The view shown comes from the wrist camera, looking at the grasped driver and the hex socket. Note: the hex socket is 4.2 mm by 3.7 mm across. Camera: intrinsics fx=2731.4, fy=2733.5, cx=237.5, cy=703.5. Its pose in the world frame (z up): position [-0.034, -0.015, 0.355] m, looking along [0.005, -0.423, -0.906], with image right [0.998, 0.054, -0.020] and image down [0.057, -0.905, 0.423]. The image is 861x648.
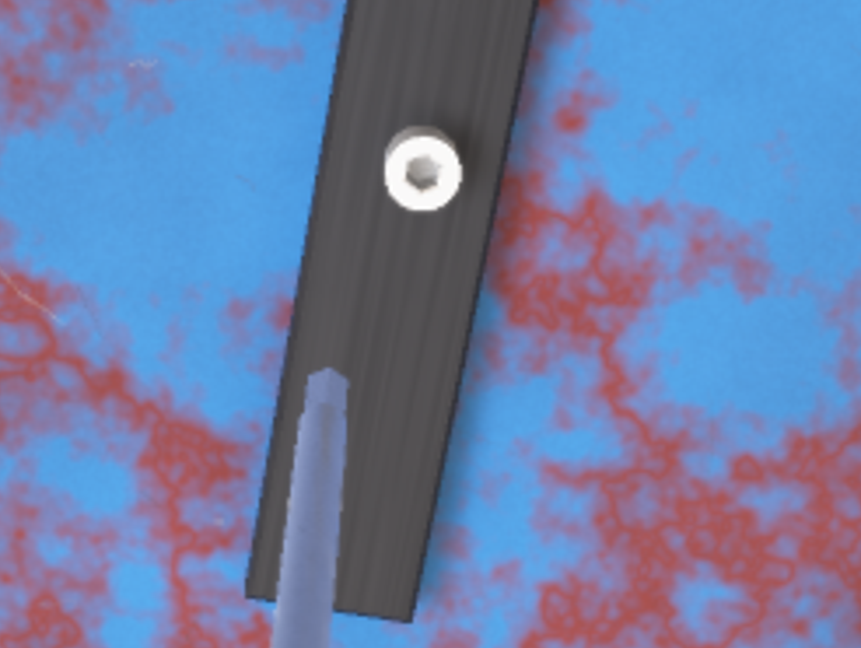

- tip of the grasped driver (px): (326, 388)
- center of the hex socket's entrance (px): (423, 174)
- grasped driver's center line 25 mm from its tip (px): (316, 489)
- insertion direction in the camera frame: [0.02, -0.42, 0.91]
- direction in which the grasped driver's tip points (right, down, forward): [0.06, -0.42, 0.91]
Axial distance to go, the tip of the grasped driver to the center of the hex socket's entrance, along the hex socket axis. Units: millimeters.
Can't tell exactly from nearly end-on: about 62 to 95 mm. A side view would settle it.
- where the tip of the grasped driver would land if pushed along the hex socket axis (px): (319, 153)
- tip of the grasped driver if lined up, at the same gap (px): (463, 414)
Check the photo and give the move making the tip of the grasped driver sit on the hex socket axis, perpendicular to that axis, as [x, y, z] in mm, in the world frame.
[11.9, -1.7, 0.0]
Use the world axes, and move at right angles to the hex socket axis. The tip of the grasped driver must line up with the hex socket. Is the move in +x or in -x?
+x
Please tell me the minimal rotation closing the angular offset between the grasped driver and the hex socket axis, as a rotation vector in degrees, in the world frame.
[0, 2, 0]
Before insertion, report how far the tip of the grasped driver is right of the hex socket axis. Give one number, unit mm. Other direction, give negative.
-11.8
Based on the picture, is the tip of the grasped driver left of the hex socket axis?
yes
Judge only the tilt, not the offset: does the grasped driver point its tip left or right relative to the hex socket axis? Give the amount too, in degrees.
right, 2°
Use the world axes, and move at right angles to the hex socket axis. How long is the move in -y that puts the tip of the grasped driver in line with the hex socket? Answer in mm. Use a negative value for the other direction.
1.7
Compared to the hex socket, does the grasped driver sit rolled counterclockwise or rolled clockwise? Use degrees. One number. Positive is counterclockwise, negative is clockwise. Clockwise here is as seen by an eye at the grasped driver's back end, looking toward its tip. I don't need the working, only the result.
3
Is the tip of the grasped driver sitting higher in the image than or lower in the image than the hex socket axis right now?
higher
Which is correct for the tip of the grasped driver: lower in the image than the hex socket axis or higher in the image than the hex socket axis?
higher
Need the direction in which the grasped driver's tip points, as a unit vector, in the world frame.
[0.04, 0.00, -1.00]
